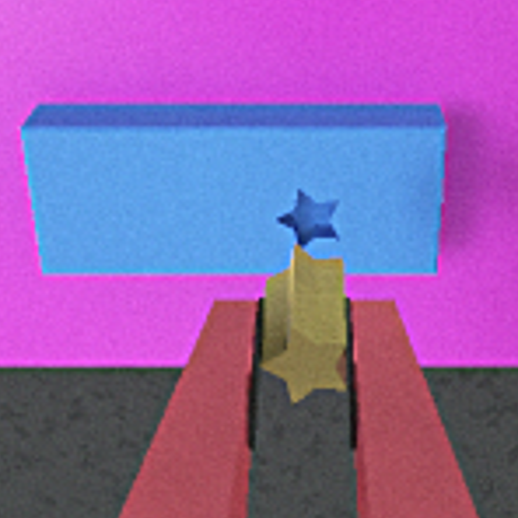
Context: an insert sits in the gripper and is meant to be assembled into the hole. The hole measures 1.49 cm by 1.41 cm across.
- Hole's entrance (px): x=310, y=220
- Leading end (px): x=308, y=279
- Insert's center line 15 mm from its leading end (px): x=308, y=323
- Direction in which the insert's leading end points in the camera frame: [0.00, -0.49, 0.87]
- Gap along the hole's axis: 44.7 mm
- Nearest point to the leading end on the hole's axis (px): x=310, y=327
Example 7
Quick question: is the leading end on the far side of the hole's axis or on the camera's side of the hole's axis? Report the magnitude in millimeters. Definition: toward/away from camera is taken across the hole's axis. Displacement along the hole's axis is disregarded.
9.9 mm to the camera's side
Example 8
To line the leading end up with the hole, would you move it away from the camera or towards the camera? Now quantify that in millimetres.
9.9 mm away
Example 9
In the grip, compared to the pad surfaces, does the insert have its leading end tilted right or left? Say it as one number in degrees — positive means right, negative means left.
0
